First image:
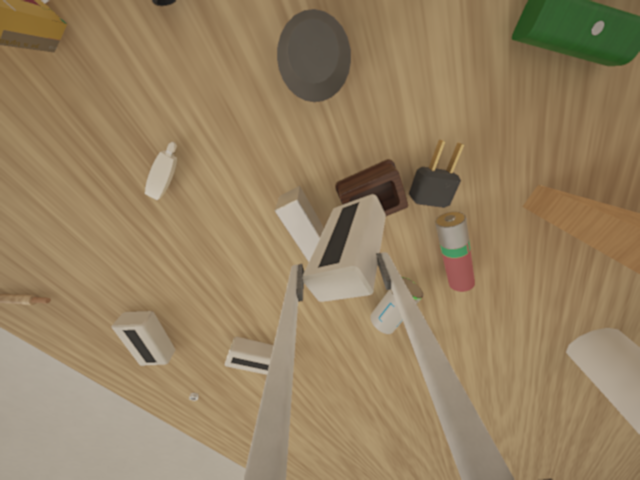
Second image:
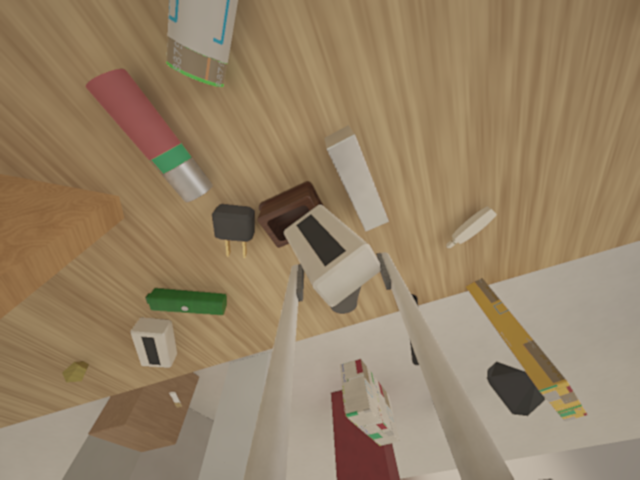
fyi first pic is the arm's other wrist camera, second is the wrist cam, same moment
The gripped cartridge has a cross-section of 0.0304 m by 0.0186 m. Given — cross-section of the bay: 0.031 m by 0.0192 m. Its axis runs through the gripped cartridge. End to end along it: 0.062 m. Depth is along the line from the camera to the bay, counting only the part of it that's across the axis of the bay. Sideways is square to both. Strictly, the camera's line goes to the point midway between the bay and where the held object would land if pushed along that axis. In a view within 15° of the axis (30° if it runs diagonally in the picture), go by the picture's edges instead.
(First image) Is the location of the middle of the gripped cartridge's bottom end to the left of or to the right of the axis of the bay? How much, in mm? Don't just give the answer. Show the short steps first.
Tip at (358, 212), bay at (374, 201)
Gap along the axis ≈ 10.0 mm
Pushed straight in, it lands at (356, 206)
Its miss has a component of 18.3 px to the left
Scale that way ≈ 1.53 px/mm
Offset = 18.3 / 1.53 = 12.0 mm
Answer: left, 12.0 mm

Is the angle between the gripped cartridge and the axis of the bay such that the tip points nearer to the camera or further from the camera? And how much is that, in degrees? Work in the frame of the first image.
nearer, 1 deg

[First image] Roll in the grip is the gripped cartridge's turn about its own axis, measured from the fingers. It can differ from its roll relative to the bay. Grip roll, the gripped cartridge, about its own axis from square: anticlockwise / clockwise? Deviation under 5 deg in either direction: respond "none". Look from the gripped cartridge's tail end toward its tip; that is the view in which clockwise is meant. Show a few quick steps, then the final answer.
Across its tip, its midline runs from (340, 218) to (379, 205)
Square in the fingers, that would run from (337, 211) to (381, 213)
So it's rolled about 23° anticlockwise
Answer: anticlockwise

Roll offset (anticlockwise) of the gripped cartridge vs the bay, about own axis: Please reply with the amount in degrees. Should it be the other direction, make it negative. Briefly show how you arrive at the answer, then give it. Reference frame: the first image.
Across its tip, its midline runs from (340, 218) to (379, 205)
Matched to the bay, that would run from (339, 217) to (380, 207)
So it's rolled about 5° anticlockwise
Answer: +5

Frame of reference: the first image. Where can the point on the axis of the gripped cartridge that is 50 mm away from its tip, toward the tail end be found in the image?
(341, 268)

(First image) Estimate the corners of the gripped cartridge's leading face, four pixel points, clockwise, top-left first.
(334, 209), (374, 194), (384, 215), (345, 227)

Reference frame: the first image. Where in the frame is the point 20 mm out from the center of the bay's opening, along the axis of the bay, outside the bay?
(381, 214)

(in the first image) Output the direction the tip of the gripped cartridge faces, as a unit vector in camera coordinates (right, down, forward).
[0.27, -0.64, 0.72]

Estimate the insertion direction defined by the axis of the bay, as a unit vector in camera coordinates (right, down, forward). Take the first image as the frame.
[-0.03, -0.54, 0.84]

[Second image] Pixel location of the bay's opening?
(292, 224)

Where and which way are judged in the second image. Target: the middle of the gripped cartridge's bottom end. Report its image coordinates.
(309, 227)

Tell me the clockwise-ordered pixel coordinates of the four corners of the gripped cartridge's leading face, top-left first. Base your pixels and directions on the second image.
(285, 231), (319, 205), (331, 223), (298, 248)

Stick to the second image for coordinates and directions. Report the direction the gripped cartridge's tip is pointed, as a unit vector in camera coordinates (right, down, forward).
[-0.35, -0.42, 0.84]

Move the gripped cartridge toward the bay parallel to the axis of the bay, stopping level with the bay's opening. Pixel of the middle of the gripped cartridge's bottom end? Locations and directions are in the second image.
(309, 219)

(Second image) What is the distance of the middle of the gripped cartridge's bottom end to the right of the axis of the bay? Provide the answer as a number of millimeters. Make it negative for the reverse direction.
+11.4

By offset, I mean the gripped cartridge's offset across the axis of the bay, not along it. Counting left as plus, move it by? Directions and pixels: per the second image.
11.4 mm

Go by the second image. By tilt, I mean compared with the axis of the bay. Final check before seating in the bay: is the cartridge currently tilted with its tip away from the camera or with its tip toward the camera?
It is tilted with its tip 11° away from the camera.

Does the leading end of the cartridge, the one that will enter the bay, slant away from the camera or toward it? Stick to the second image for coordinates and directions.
away
